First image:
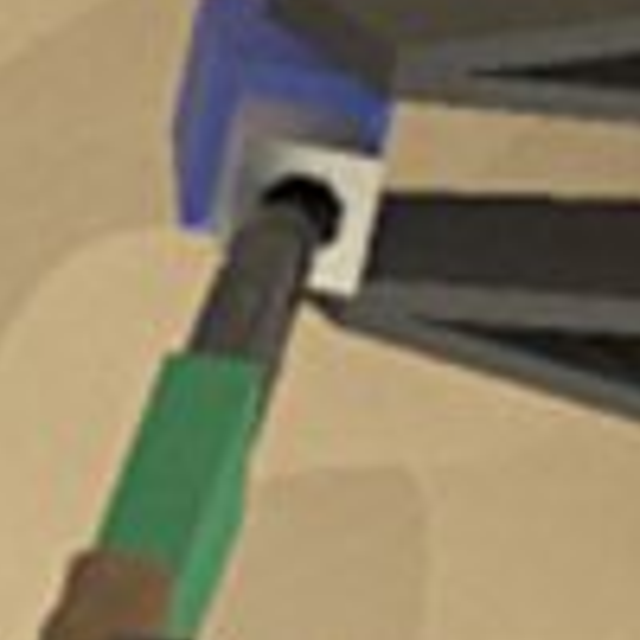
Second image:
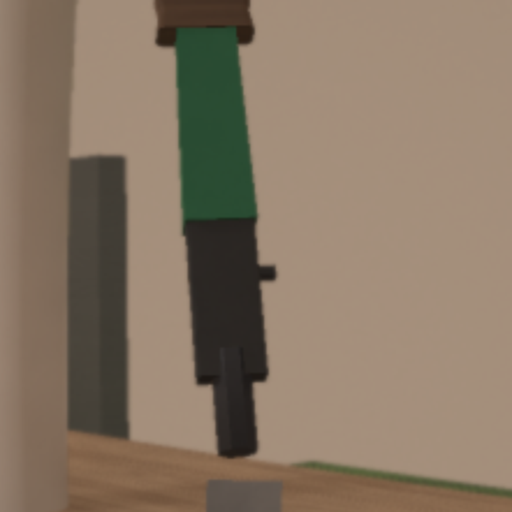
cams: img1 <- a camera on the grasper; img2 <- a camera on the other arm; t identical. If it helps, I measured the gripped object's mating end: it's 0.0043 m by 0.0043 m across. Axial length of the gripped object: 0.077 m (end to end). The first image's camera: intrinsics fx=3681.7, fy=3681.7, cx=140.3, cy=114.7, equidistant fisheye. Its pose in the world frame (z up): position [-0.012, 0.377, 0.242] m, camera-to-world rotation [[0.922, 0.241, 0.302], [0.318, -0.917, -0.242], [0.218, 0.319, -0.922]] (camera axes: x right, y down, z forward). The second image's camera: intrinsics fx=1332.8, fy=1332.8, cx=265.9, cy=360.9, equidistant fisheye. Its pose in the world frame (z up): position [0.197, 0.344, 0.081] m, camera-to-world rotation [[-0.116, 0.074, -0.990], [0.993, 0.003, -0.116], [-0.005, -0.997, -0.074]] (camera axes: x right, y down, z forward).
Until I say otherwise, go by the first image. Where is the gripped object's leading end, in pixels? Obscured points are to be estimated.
[279, 242]
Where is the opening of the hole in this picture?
[300, 215]
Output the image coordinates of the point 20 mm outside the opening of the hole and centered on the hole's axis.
[323, 329]
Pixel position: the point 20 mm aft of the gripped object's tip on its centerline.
[225, 384]
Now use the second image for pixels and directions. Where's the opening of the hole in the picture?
[244, 482]
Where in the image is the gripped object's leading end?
[238, 453]
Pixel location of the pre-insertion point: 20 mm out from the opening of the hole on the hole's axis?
[248, 296]
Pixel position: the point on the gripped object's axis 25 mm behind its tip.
[220, 238]
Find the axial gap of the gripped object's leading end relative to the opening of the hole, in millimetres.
3.1
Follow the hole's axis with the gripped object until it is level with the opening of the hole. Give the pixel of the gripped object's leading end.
[237, 482]
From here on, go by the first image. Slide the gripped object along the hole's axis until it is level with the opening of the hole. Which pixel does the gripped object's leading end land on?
[276, 225]
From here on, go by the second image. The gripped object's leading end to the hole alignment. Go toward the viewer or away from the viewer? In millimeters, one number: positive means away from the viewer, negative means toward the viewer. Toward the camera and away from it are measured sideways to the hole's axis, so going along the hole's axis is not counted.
-1.2
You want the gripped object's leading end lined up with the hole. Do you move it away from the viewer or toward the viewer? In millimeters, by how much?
1.2 mm toward
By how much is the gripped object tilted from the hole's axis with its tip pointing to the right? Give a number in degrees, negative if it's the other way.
+6
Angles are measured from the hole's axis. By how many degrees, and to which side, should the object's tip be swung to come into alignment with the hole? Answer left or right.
6 degrees, left
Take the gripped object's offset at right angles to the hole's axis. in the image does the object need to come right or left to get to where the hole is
right
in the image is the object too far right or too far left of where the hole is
too far left
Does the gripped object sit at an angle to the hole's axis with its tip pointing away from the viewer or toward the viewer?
toward
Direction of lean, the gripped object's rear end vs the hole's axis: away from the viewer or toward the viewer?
away
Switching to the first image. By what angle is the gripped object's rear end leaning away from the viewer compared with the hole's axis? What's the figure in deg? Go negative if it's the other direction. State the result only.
+2
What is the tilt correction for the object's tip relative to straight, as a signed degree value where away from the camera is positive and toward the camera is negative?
+2°
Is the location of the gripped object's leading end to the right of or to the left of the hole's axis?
left
